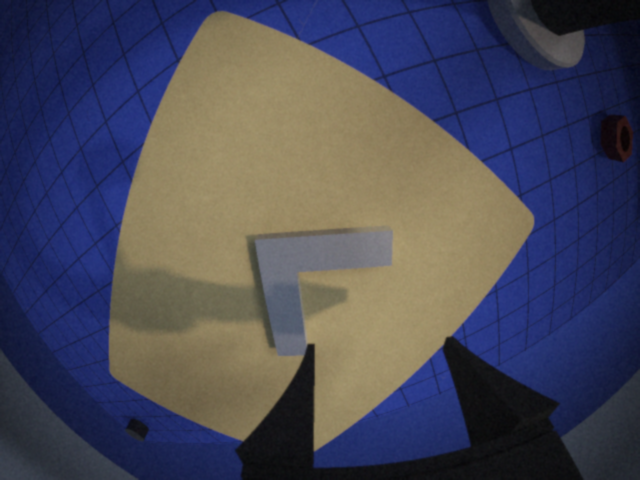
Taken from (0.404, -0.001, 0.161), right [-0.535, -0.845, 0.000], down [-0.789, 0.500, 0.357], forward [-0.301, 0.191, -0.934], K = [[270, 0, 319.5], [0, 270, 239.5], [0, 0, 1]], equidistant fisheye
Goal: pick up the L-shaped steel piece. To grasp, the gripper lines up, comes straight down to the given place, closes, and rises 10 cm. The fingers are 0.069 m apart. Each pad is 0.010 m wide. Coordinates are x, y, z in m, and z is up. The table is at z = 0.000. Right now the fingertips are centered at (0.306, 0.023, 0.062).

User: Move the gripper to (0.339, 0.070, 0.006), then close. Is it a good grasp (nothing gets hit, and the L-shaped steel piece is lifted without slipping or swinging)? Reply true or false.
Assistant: true

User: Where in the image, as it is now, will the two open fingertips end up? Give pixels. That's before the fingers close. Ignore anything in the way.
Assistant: (233, 286) and (334, 288)

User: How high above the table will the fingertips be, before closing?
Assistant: 0.006 m

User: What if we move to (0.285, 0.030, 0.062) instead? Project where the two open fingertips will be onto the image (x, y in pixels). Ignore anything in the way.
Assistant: (324, 375) and (442, 367)

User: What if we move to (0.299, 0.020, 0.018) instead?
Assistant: (326, 306) and (427, 303)

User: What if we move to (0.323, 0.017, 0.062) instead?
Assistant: (305, 322) and (444, 317)

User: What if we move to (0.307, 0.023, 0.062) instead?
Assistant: (313, 348) and (443, 341)
